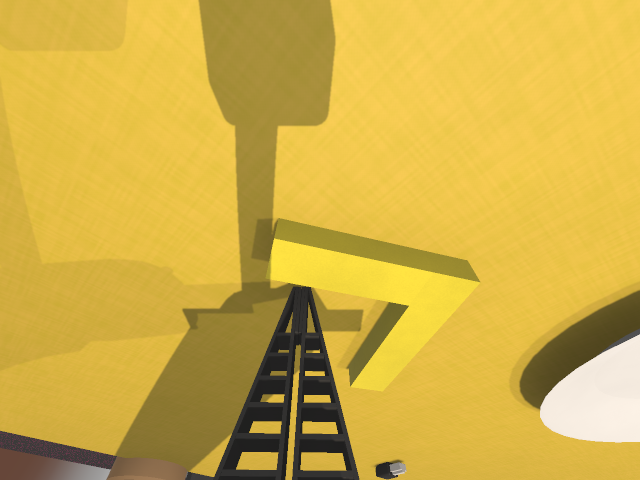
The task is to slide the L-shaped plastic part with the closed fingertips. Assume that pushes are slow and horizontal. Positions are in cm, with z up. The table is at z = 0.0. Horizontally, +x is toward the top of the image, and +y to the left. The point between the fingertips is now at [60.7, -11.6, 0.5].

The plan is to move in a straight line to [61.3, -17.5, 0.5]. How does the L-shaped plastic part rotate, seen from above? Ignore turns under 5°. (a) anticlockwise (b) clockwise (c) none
b

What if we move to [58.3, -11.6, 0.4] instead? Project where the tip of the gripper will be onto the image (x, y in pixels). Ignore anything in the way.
[303, 321]
